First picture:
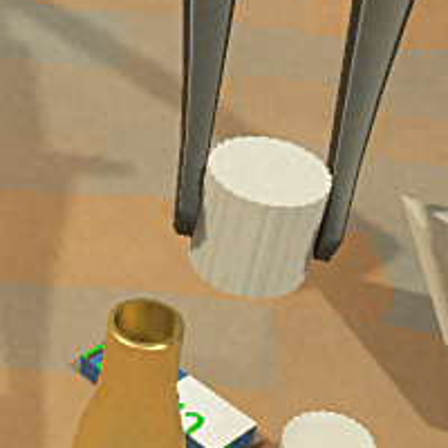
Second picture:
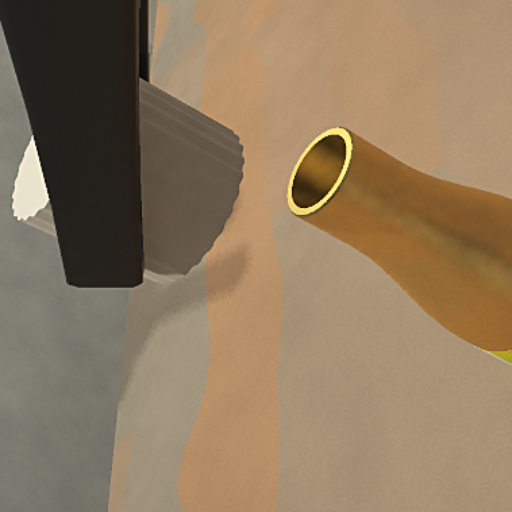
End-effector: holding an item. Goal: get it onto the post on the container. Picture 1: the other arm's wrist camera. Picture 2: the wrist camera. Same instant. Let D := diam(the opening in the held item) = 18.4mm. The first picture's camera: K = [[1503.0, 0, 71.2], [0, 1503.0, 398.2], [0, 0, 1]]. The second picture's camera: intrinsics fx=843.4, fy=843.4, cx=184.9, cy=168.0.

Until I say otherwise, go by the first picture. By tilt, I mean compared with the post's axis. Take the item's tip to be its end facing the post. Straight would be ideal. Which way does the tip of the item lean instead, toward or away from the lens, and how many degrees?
Toward the lens, 2.2°

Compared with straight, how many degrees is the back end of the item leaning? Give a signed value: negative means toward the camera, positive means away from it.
+2.2°

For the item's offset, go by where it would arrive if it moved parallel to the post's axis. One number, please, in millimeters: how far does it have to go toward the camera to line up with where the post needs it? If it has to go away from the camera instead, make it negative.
-3 mm

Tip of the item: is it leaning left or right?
Left.

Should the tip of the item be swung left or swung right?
It should be swung right.

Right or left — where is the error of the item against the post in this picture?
Right
